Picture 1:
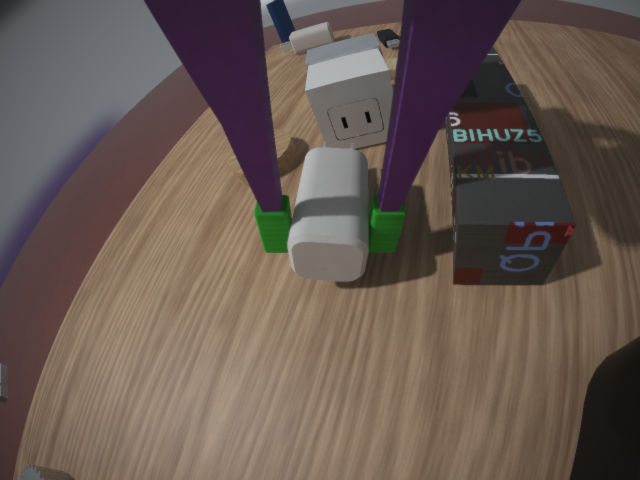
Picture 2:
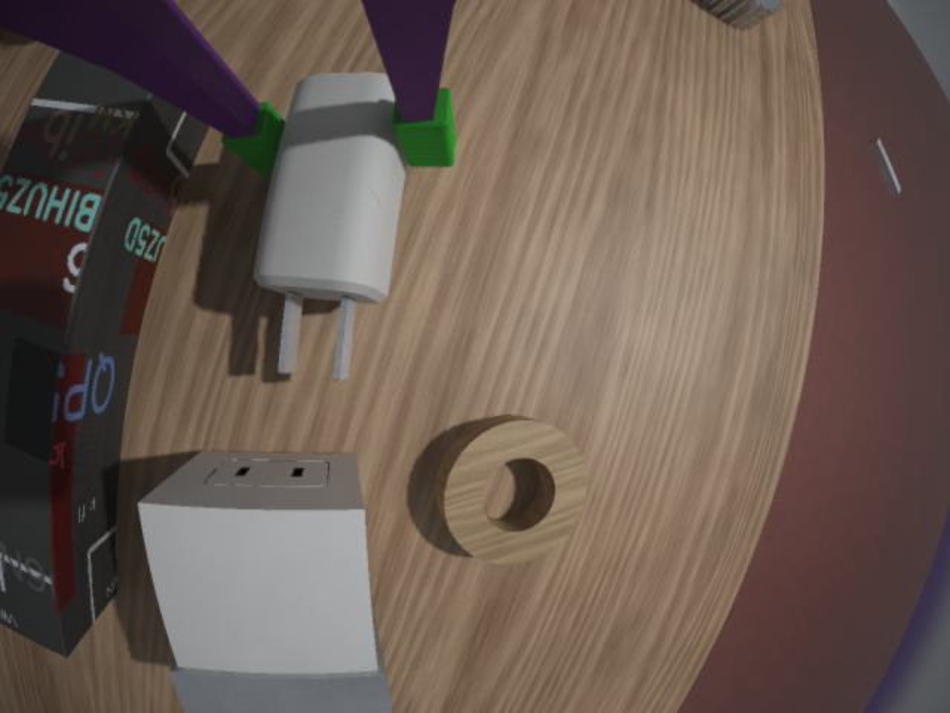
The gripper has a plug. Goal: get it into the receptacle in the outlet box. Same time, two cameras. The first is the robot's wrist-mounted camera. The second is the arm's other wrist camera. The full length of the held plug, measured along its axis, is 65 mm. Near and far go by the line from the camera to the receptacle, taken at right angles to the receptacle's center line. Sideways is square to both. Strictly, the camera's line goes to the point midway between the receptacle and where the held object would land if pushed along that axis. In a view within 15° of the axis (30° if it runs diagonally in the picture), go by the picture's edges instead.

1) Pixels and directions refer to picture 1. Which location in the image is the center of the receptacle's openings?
[356, 119]
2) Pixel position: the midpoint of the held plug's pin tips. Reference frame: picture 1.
[338, 147]
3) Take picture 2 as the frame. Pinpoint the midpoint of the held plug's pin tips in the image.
[313, 376]
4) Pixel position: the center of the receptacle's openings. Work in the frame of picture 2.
[270, 472]
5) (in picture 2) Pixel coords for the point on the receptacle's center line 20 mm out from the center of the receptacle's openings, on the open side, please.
[266, 381]
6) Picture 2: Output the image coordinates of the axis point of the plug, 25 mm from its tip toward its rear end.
[326, 260]
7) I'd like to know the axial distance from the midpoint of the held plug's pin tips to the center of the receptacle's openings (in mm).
21.2
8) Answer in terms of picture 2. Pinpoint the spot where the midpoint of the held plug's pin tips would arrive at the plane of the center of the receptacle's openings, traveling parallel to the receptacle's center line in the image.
[315, 472]
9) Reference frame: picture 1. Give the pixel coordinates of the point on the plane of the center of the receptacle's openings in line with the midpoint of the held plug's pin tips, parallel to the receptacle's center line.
[337, 124]
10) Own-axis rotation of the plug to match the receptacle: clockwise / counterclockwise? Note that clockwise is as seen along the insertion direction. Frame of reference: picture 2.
Counterclockwise
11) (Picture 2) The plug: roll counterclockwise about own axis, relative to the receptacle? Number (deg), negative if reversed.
-17
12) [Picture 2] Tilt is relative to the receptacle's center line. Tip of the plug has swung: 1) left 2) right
1
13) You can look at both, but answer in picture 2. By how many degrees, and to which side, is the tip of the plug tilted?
5° to the left
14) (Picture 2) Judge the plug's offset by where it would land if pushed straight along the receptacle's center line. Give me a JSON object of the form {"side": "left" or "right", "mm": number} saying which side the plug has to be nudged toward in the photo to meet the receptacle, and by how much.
{"side": "left", "mm": 10.3}
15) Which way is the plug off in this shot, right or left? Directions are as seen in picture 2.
It's off to the right.
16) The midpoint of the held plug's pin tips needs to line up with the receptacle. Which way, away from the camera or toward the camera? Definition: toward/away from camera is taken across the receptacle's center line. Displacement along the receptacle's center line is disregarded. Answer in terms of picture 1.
Toward
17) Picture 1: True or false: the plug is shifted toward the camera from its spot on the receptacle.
False
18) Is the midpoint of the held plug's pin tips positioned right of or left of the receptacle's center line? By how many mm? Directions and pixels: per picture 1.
10.3 mm left
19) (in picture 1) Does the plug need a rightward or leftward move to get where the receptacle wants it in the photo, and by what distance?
Rightward, 10.3 mm
